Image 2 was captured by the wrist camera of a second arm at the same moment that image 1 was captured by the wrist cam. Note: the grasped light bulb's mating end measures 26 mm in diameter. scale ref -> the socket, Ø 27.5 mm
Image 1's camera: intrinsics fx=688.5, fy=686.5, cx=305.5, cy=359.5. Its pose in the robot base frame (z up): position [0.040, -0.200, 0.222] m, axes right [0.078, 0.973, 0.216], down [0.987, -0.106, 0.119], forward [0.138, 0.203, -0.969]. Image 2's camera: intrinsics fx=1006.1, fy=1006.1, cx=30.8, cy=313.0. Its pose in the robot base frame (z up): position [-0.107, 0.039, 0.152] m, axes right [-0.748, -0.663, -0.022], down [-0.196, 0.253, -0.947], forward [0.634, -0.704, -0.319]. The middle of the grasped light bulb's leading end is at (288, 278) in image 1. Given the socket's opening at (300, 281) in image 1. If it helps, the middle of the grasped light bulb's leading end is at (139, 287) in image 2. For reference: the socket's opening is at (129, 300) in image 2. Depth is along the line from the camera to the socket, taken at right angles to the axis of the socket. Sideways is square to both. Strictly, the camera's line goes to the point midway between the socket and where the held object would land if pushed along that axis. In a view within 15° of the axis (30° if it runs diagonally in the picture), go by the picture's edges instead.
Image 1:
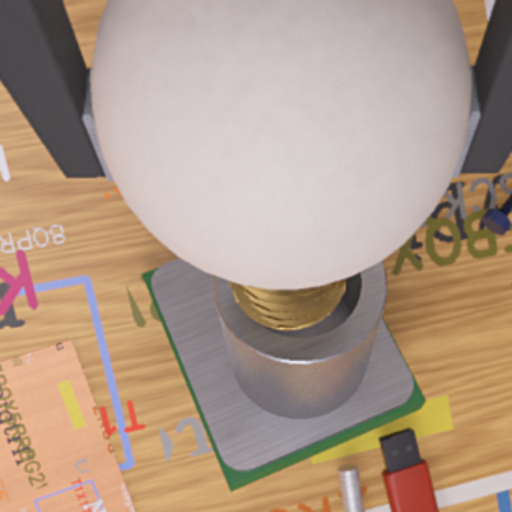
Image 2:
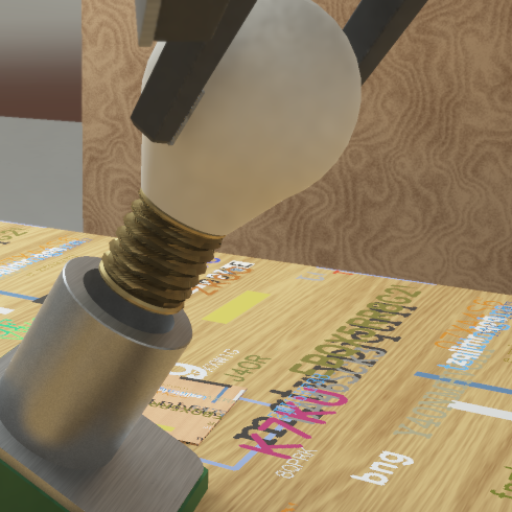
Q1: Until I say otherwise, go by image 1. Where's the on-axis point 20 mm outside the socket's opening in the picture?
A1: (301, 235)
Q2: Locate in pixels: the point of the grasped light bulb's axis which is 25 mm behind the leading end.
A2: (286, 221)
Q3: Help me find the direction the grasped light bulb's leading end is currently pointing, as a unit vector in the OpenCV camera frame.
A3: [-0.01, 0.32, 0.95]
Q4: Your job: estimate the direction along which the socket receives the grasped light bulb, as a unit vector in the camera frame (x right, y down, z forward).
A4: [-0.02, 0.35, 0.94]
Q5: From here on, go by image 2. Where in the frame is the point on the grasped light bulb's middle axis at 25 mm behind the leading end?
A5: (184, 209)
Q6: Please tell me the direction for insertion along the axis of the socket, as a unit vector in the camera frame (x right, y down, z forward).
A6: [-0.43, 0.76, 0.48]
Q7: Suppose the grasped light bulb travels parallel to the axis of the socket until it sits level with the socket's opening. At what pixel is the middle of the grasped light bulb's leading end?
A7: (133, 297)
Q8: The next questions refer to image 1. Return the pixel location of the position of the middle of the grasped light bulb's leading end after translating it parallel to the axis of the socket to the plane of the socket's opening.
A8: (288, 285)
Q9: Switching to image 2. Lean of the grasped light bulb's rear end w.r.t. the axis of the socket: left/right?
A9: Left
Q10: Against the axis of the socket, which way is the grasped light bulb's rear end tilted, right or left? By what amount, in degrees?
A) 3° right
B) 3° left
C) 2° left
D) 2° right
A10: C
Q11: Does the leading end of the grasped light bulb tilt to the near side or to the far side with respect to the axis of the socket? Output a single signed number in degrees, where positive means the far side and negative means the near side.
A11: -1
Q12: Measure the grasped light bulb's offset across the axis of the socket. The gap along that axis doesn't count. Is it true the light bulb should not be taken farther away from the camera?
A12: Yes
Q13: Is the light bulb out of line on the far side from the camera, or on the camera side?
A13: On the far side from the camera, 2.9 mm.
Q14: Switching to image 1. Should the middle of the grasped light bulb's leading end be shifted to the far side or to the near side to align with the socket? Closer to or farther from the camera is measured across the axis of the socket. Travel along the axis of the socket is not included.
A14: Far side
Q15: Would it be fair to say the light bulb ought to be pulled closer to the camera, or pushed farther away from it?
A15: pushed
